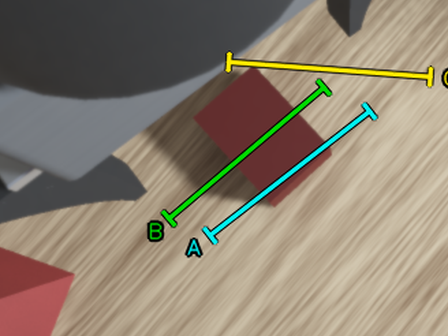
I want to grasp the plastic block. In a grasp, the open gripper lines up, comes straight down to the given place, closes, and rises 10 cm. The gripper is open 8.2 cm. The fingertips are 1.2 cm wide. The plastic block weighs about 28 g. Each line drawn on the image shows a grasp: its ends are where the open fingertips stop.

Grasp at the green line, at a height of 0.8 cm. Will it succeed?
Yes
